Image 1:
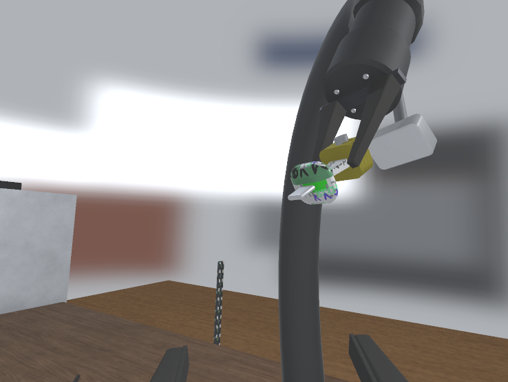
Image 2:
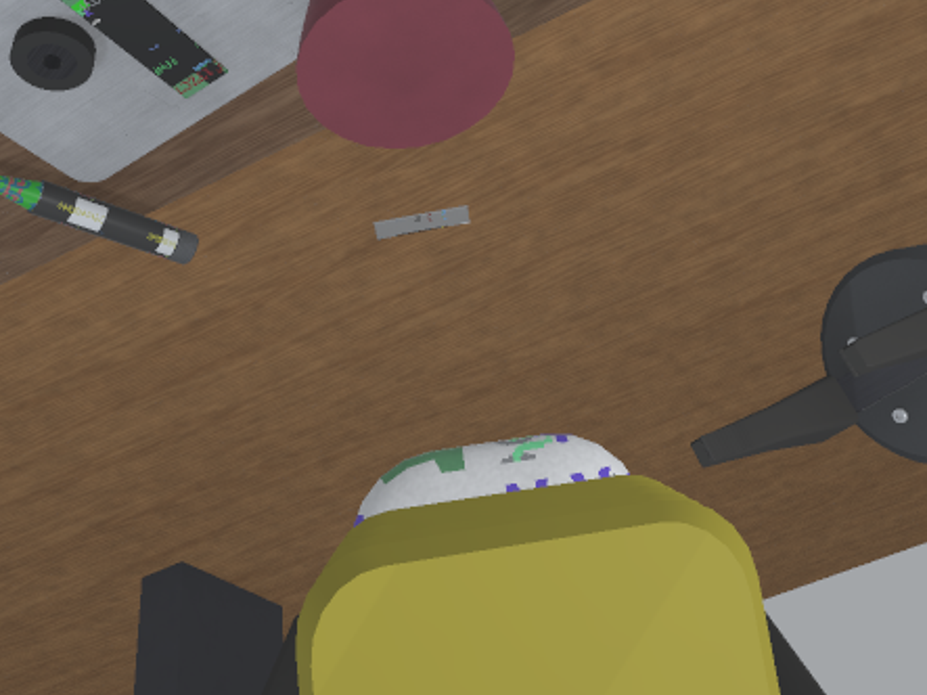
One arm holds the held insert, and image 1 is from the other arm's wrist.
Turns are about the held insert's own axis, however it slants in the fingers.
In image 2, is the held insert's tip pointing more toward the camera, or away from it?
away

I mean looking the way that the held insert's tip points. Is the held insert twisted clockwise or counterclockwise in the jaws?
counterclockwise

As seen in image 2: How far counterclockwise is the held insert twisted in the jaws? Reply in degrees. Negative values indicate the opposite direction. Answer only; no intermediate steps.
4.7

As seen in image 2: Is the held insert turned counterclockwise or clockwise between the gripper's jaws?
counterclockwise
